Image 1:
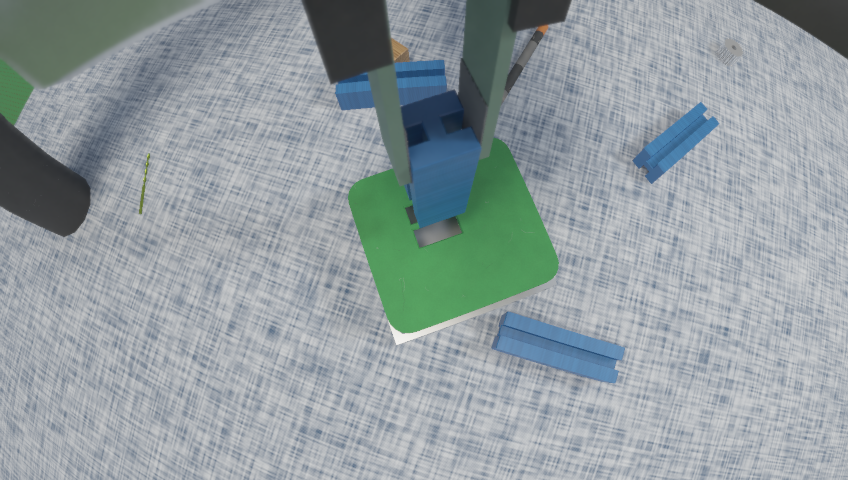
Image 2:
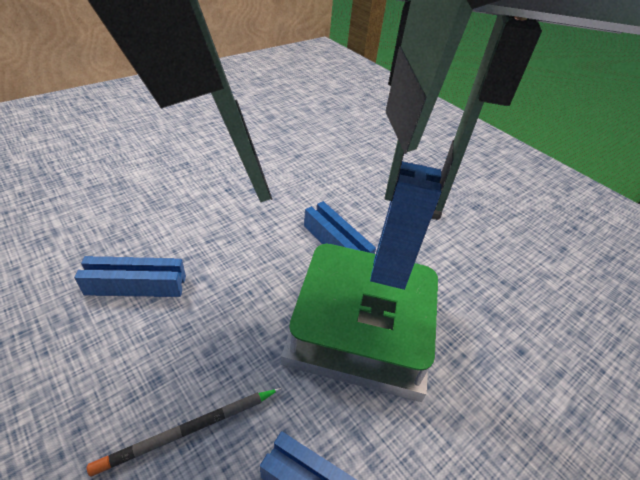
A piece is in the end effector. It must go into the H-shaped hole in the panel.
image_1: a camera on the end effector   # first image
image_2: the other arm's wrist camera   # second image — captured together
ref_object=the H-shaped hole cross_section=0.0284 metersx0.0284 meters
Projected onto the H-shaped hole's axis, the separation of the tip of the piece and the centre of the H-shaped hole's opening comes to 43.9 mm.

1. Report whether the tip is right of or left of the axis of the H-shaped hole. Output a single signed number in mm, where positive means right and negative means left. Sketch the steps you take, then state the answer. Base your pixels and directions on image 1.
Tip at [434, 199], H-shaped hole at [433, 219]
Gap along the axis ≈ 43.9 mm
Pushed straight in, it lands at [434, 222]
Its miss has a component of 1.3 px right
Scale that way ≈ 1.59 px/mm
Offset = 1.3 / 1.59 = 0.8 mm
Answer: 0.8
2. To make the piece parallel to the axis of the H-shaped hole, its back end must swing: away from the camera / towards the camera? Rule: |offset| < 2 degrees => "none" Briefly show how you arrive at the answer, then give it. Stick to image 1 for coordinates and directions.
If it were straight, the piece would be seen about 20° from end-on
It's seen about 17° from end-on
Its back end leans 20 - 17 = 3° towards the camera, so its tip points away from the camera
Answer: away
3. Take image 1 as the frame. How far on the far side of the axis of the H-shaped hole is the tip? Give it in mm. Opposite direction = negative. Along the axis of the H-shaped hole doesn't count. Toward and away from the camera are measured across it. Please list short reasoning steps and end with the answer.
Image 1: tip at [434, 199], H-shaped hole at [433, 219]
Image 2: tip at [388, 273], H-shaped hole at [377, 310]
Let g be the gap along the axis, d the offset away from image 1's camera, and s the offset to the right in image 1
s ≈ 0.8 mm
In image 1 it looks 10.9 mm out along the axis: 0.3 g + 0.95 d = 10.9
In image 2 it looks 28.4 mm out along the axis: 0.6 g - 0.78 d + 0.18 s = 28.4
Solving: g = 44.0 mm, d = -2.4 mm
Answer: -2.4
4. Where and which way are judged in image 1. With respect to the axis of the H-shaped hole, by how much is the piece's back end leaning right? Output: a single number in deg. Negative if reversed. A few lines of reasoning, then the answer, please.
Tip at [434, 199]
50 mm back along its center line: [434, 165]
If it were straight, that would be at [433, 159]
The difference has a component of 0.4 px right
At about 2.34 px/mm, that's 0.4 / 2.34 = 0.2 mm
Its back end leans asin(0.2 / 50) = 0° that way
Answer: 0
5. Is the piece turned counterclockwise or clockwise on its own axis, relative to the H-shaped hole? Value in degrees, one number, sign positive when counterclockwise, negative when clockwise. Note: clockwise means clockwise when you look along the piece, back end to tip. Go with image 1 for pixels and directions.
0
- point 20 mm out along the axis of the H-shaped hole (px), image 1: [433, 209]
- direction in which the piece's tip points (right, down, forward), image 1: [0.02, 0.20, 0.98]
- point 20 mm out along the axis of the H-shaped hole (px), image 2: [382, 295]
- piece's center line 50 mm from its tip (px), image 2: [405, 222]
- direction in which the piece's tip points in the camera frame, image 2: [-0.11, 0.73, 0.67]
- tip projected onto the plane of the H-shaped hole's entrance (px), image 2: [378, 308]
